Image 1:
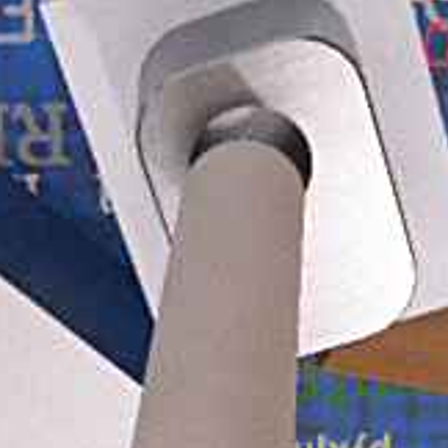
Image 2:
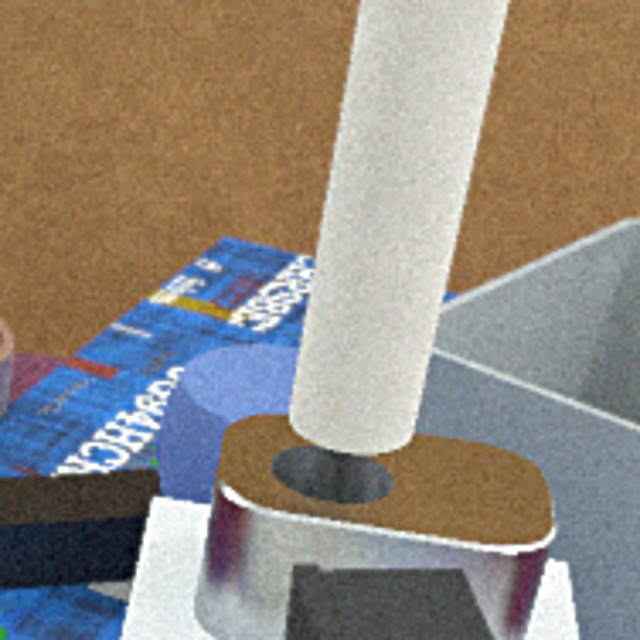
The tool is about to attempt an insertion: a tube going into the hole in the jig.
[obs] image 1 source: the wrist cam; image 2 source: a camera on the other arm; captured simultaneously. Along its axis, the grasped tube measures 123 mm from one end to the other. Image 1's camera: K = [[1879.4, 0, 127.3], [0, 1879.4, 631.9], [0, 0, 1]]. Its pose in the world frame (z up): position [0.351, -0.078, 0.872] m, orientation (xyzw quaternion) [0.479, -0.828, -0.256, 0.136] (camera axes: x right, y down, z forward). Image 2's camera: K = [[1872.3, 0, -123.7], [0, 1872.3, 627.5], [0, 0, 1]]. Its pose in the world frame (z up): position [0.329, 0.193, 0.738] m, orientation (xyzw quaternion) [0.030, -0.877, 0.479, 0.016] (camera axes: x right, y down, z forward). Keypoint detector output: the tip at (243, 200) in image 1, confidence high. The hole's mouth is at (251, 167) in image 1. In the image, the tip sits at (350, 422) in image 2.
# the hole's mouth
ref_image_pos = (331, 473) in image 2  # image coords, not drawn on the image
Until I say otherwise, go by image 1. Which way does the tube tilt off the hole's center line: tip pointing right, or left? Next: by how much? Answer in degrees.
4° right
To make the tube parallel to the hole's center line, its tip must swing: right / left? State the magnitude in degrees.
4° left
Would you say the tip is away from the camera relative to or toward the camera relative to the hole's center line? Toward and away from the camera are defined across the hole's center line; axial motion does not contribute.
away
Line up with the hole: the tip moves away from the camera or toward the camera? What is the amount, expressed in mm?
1 mm toward
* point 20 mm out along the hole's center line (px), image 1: (256, 220)
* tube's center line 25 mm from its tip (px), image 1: (233, 274)
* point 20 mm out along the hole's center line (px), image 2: (359, 342)
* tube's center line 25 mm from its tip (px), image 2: (383, 254)
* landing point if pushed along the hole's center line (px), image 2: (338, 480)
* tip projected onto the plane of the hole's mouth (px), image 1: (240, 177)
